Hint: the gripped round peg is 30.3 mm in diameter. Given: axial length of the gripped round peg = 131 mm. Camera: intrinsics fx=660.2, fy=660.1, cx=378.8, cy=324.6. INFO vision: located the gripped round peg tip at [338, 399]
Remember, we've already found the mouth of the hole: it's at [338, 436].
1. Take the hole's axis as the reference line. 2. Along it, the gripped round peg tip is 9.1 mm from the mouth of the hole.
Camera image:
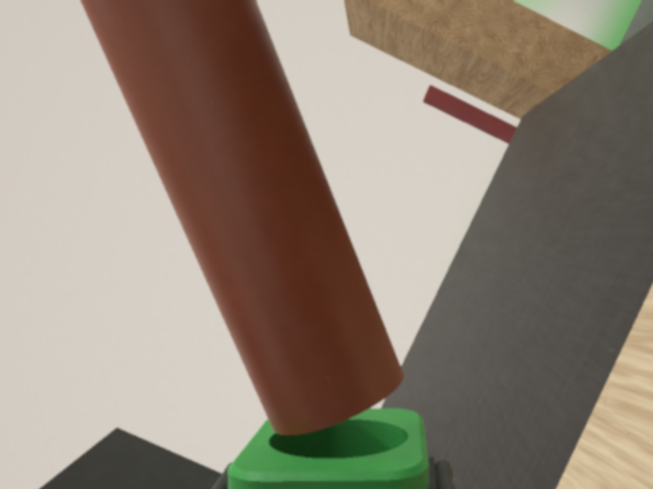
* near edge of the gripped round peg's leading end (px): [340, 422]
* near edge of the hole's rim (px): [339, 458]
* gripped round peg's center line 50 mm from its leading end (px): [244, 176]
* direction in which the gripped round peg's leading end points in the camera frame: [0.36, 0.91, 0.21]
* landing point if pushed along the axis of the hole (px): [339, 440]
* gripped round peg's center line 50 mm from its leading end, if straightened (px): [331, 160]
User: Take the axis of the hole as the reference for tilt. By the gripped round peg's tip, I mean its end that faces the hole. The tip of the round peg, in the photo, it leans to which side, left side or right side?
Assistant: right
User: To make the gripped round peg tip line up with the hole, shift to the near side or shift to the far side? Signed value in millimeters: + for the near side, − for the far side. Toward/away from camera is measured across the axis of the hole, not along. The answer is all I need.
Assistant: -2.7
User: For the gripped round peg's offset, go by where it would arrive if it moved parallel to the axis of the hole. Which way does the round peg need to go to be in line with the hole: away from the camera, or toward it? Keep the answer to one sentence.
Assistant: It needs to go away from the camera.
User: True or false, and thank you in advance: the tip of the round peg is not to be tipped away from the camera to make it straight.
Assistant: True
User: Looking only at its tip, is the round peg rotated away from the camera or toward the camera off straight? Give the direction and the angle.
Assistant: Away from the camera, 5°
